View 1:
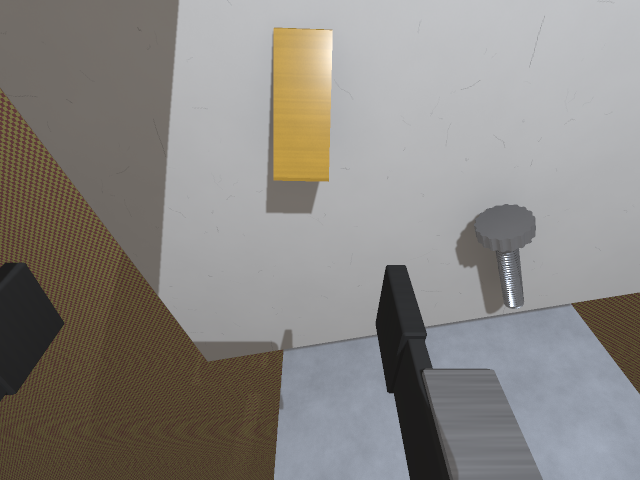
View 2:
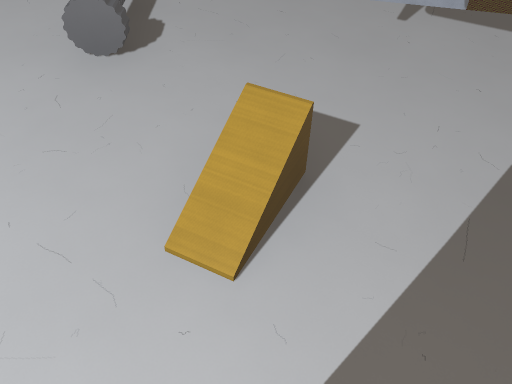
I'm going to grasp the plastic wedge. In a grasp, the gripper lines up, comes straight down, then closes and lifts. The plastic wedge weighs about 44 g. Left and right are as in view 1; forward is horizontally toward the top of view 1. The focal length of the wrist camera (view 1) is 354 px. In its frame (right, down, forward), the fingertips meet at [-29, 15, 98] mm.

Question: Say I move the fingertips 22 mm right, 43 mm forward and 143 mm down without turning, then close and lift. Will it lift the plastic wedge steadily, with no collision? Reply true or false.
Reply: false
